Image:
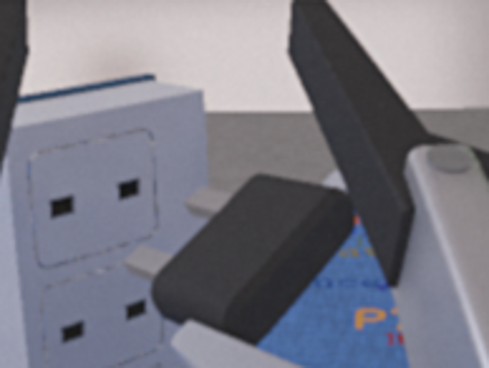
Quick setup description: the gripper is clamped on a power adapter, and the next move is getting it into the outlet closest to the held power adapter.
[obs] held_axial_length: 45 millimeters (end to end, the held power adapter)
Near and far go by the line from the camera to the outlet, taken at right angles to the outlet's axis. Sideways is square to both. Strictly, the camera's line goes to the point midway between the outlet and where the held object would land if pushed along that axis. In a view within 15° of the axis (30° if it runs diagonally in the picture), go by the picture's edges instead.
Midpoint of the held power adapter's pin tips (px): (165, 228)
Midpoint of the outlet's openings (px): (96, 197)
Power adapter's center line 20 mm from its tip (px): (219, 245)
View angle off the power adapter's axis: 40.7°
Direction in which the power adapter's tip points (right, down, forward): [-0.58, 0.01, 0.82]
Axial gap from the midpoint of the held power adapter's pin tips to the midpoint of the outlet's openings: 30.0 mm
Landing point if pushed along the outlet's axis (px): (96, 202)
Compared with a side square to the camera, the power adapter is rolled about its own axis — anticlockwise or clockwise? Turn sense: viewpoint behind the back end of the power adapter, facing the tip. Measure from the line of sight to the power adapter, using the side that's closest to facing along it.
Clockwise
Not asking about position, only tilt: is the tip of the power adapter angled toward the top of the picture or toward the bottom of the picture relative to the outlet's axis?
Down
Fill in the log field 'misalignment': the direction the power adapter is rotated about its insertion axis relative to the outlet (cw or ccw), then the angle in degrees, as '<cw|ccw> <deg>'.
ccw 27.1
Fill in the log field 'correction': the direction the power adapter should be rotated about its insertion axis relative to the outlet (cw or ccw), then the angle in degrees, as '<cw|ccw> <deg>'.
cw 27.1
